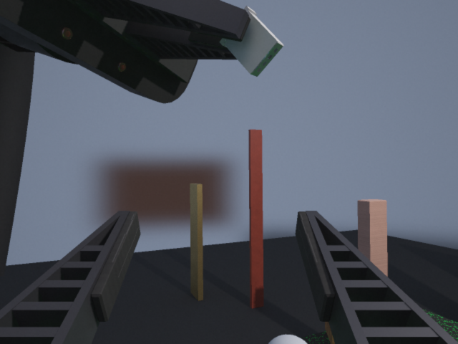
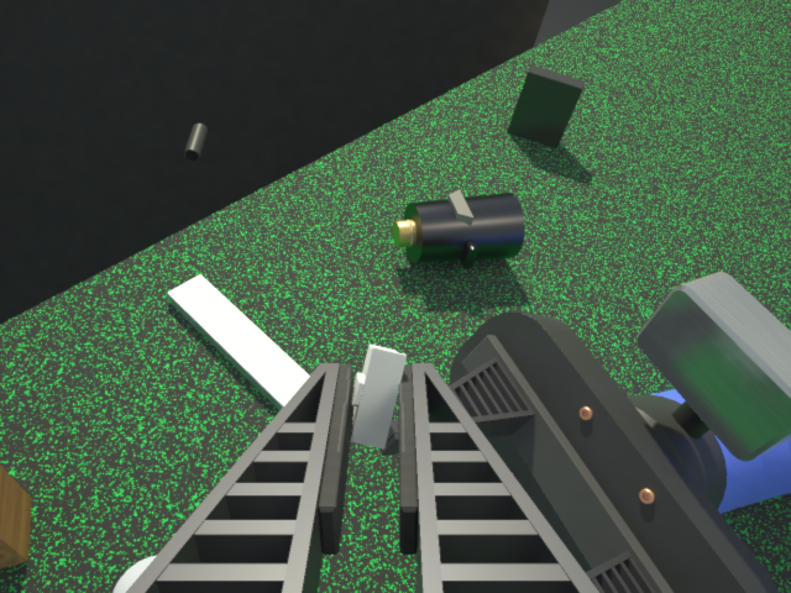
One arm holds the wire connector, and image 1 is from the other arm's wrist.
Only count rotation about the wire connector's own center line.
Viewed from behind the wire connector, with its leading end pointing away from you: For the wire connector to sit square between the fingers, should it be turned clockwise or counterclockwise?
counterclockwise
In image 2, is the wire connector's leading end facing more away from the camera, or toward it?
away
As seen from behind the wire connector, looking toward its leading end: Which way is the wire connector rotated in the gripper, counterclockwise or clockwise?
clockwise
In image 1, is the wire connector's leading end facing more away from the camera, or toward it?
toward
